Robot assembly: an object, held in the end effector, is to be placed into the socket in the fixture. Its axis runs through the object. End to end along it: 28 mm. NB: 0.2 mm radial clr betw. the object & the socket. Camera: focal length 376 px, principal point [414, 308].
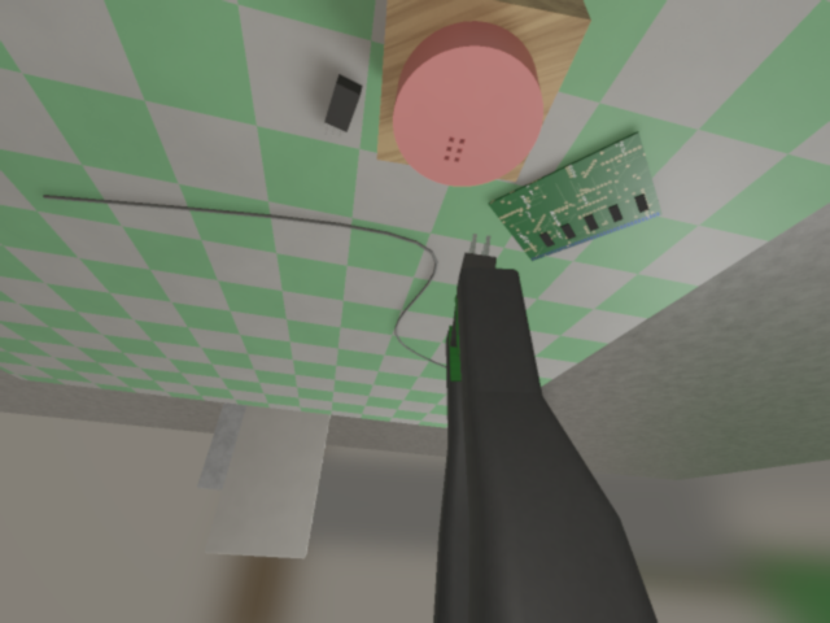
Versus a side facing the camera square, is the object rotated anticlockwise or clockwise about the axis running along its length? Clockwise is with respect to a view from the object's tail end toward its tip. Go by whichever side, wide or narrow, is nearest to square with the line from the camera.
clockwise

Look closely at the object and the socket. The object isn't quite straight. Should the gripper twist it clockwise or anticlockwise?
clockwise

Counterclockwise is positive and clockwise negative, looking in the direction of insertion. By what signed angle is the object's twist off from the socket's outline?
+7°

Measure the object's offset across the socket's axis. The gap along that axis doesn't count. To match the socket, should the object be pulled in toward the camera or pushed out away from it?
Pushed out

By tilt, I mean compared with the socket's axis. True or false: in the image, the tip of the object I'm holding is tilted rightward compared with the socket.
True

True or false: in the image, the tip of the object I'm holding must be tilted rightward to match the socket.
False

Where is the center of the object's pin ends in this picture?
[479, 243]

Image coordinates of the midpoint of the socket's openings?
[454, 150]

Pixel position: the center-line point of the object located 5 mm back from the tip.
[477, 259]

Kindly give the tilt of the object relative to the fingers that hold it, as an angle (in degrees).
12°

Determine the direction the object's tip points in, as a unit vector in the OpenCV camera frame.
[0.16, -0.90, 0.41]

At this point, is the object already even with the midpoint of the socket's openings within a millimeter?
no

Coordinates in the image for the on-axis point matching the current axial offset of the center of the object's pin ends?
[453, 246]

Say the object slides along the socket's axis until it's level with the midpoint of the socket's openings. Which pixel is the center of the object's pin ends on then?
[475, 146]
